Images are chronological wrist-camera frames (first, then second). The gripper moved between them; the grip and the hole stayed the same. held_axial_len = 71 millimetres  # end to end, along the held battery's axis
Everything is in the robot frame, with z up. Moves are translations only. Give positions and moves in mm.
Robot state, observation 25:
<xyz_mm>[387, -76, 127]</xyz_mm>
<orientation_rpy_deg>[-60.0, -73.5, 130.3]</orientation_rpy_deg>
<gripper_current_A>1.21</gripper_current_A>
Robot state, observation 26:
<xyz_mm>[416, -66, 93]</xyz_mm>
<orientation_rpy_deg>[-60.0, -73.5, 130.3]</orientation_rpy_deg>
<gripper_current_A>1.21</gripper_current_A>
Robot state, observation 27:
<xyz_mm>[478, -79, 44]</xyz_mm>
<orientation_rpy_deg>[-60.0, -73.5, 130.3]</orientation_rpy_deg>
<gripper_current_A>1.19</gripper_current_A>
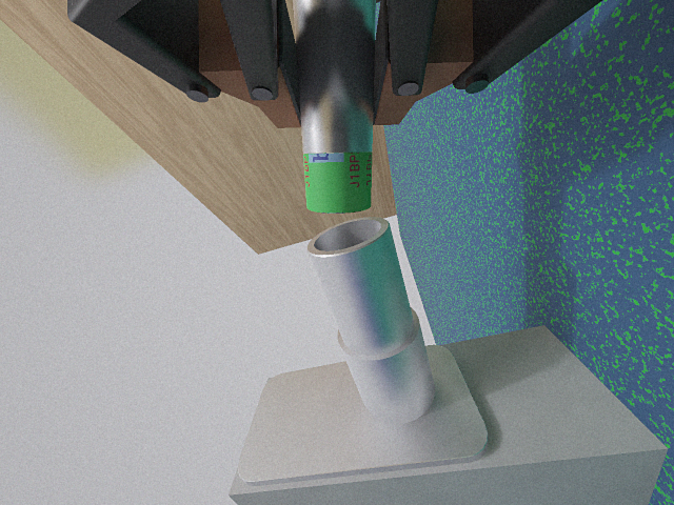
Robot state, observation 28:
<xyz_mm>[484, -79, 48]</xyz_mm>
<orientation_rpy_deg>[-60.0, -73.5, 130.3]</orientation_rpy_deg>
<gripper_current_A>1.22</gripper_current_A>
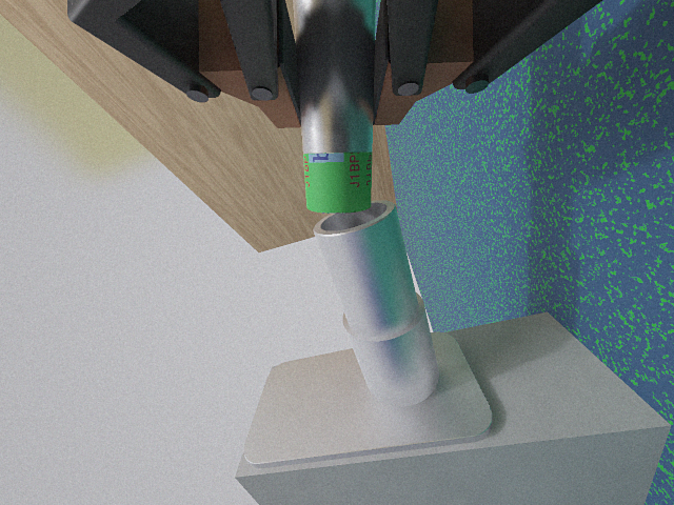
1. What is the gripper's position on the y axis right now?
-79 mm
